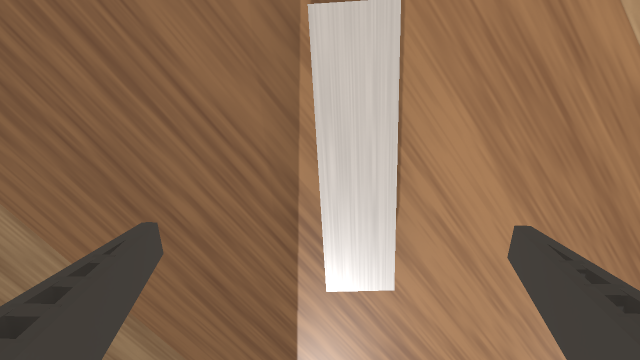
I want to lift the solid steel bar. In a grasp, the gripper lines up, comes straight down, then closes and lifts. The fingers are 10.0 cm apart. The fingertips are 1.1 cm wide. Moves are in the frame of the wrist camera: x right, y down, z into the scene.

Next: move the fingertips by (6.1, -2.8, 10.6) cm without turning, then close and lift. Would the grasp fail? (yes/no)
yes

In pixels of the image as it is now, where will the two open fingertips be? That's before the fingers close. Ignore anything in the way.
(345, 159) and (526, 160)

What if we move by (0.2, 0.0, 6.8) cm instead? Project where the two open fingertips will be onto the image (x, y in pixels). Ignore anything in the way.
(225, 216) and (442, 218)

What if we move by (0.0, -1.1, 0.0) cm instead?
(161, 201) and (512, 203)

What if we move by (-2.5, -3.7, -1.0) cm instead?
(49, 102) and (431, 102)

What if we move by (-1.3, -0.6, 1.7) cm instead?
(144, 213) and (446, 215)

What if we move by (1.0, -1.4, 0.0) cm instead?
(193, 189) and (544, 192)

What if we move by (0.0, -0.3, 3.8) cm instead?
(200, 216) and (461, 219)

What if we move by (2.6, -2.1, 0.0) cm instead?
(248, 165) and (601, 167)
